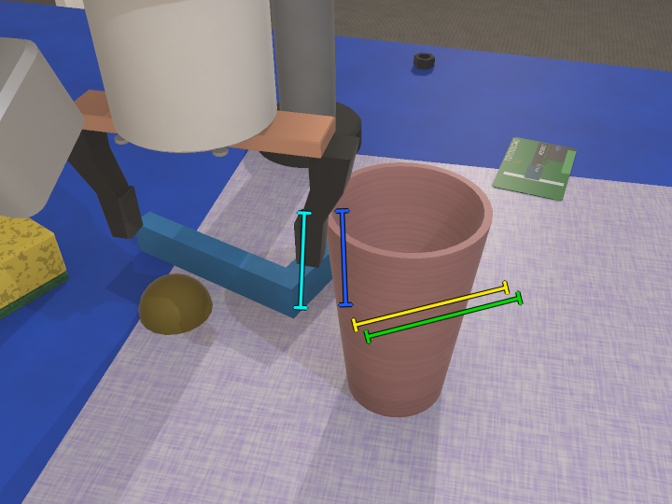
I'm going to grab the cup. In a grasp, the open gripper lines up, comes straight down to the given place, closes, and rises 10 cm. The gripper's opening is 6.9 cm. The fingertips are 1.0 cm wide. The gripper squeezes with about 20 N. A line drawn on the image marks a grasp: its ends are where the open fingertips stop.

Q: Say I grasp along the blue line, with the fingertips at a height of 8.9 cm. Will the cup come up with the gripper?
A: No
